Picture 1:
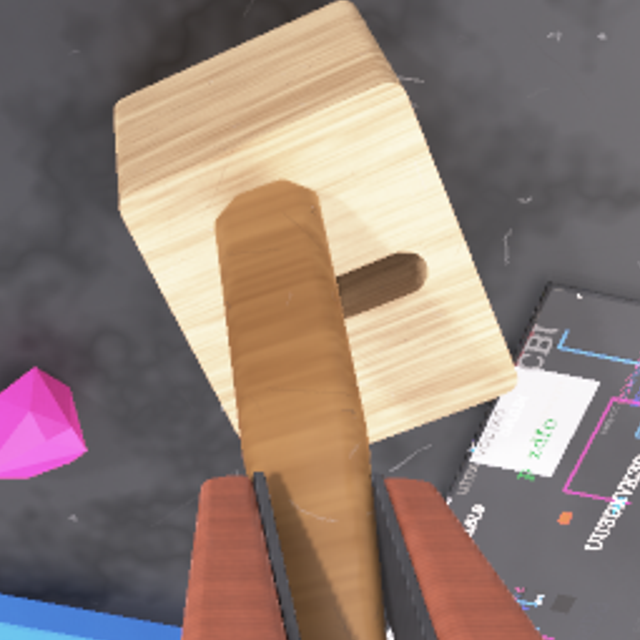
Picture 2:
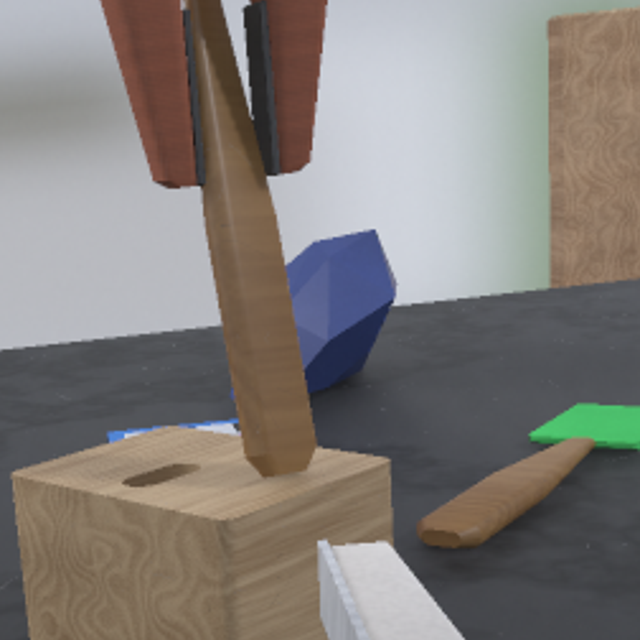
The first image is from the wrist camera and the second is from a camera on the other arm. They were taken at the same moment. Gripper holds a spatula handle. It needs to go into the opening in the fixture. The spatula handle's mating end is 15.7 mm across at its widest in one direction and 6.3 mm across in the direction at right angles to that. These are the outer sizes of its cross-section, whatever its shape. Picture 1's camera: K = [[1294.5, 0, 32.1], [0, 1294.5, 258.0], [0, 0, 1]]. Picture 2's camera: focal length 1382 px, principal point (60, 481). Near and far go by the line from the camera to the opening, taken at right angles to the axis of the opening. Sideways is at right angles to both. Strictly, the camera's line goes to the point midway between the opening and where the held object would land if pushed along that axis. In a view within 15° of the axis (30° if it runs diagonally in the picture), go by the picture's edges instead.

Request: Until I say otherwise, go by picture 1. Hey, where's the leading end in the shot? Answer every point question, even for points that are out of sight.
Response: (263, 195)
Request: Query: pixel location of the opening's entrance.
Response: (372, 285)
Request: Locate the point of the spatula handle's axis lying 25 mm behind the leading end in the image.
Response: (284, 321)
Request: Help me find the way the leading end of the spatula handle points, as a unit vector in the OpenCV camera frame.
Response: [0.01, -0.71, 0.70]
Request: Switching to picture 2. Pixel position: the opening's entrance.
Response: (161, 474)
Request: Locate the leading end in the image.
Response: (285, 474)
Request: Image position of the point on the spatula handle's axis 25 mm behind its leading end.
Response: (261, 335)
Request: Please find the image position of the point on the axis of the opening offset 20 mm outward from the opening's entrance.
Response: (153, 369)
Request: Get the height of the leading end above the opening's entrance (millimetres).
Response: 1.0 mm
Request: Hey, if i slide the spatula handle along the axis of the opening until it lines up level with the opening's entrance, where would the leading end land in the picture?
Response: (285, 479)
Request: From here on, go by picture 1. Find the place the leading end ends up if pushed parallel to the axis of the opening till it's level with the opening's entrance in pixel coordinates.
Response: (262, 192)
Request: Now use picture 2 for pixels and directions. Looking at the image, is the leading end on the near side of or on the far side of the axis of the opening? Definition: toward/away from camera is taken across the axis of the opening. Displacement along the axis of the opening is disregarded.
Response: Near side
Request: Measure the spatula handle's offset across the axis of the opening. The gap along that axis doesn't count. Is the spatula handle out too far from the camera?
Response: No
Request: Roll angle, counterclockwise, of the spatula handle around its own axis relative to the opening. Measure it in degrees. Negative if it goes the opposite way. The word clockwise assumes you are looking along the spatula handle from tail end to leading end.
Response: 0
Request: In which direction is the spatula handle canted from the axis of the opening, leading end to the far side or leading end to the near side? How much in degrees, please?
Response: Near side, 15 deg
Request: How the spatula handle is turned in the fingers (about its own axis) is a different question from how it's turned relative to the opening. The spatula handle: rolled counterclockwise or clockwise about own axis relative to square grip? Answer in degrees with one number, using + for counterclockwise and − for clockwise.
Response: 27
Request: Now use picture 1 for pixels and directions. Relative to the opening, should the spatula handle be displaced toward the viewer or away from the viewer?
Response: Away from the viewer
